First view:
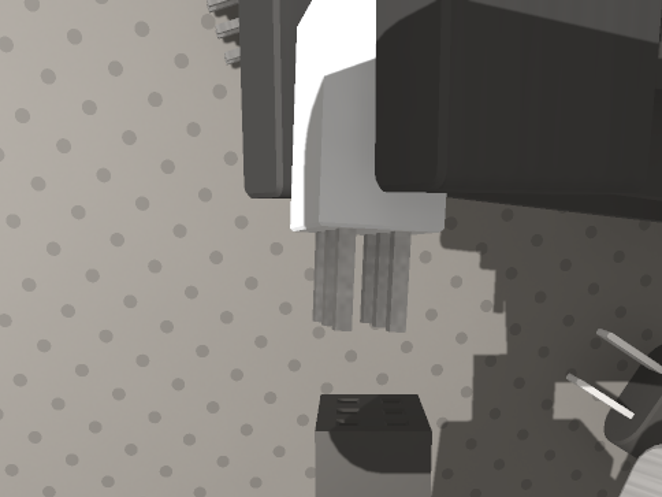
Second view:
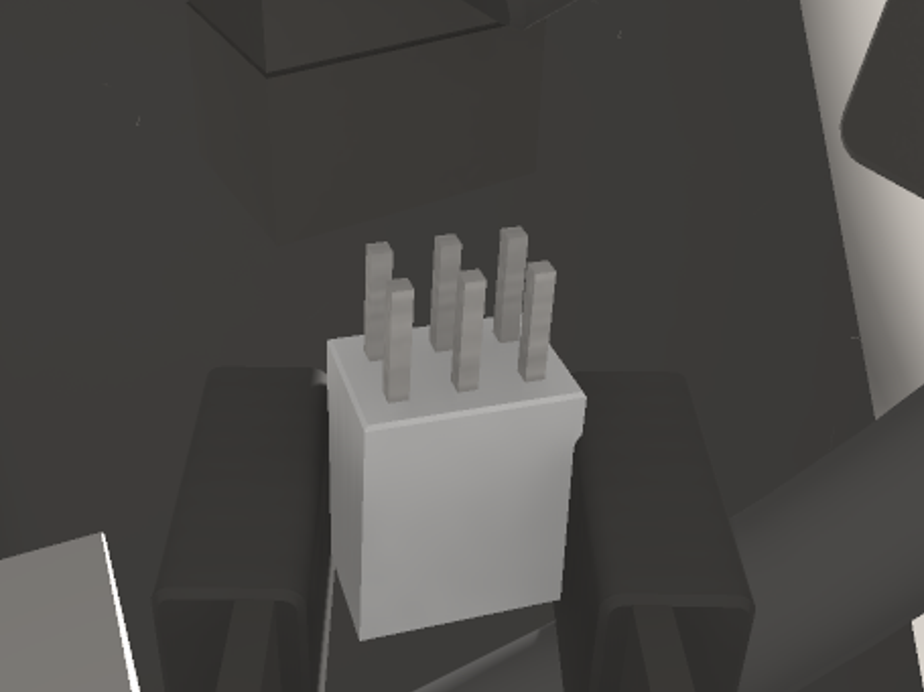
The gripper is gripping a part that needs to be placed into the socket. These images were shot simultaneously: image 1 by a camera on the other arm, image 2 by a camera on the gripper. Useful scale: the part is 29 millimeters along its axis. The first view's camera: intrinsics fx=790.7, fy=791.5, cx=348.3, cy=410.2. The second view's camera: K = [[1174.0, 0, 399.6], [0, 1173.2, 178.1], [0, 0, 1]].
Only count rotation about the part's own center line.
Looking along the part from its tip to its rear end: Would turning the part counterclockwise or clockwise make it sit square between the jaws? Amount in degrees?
17° clockwise

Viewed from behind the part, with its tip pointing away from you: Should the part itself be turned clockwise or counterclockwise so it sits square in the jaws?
counterclockwise

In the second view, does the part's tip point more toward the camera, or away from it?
toward
